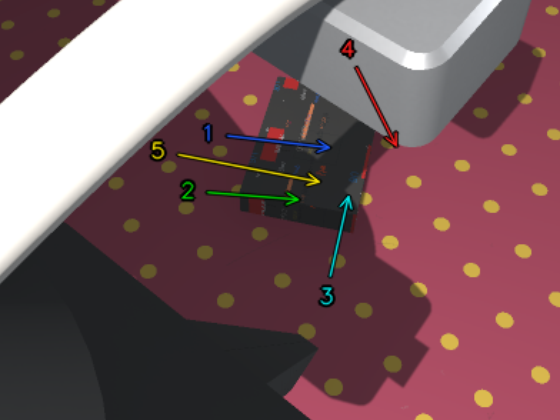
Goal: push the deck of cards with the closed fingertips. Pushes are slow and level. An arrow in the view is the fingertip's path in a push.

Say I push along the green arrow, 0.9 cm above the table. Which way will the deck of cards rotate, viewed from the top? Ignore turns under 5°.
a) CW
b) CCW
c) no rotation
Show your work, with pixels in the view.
The push goes from [207, 192] to [298, 199].
In the view, it goes mostly right.
The center of mass is at [313, 150].
The push's line passes below the center of mass.
Pushing right, below the center of mass, turns it counterclockwise.
Answer: b
